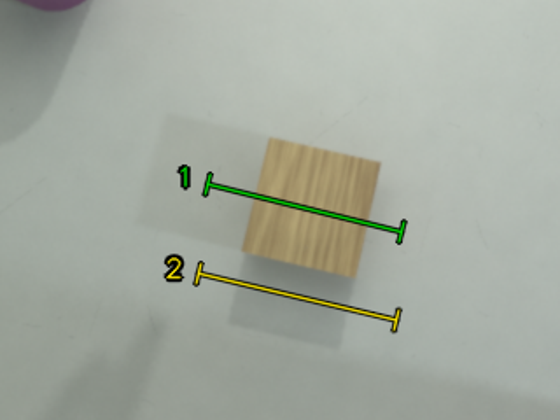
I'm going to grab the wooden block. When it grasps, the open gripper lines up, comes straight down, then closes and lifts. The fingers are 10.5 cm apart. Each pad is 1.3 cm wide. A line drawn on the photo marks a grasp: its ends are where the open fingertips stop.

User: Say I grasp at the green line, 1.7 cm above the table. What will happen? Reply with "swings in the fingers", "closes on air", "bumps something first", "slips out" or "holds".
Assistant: holds
